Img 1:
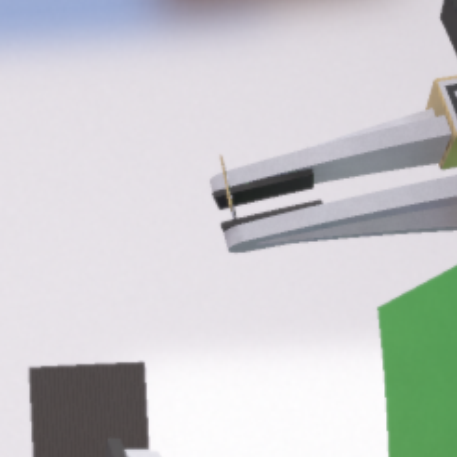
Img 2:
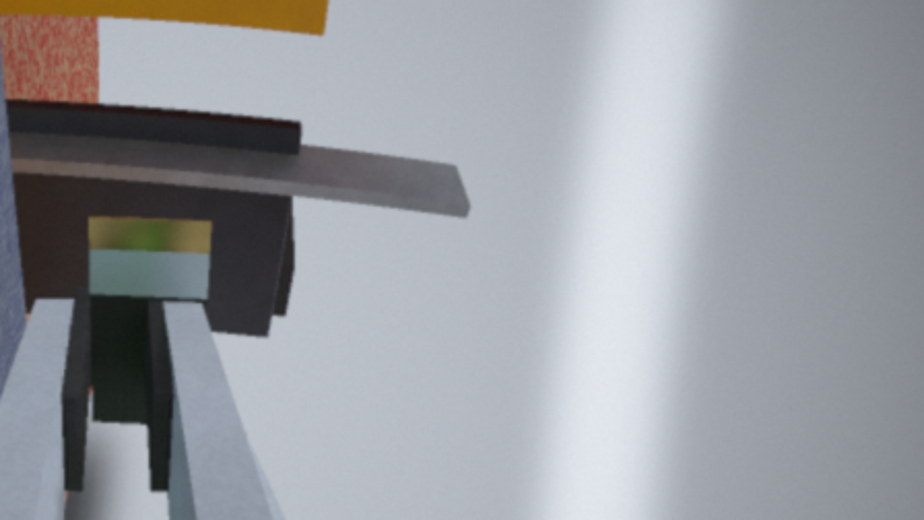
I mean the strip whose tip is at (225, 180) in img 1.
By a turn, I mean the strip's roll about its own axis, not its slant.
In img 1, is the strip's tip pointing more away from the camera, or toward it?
toward
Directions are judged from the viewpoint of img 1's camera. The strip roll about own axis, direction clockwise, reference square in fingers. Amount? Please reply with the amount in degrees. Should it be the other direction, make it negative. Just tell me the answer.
5
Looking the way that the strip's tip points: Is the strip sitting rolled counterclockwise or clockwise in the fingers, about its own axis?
counterclockwise
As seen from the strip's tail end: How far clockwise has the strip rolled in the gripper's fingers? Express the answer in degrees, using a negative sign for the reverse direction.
-5
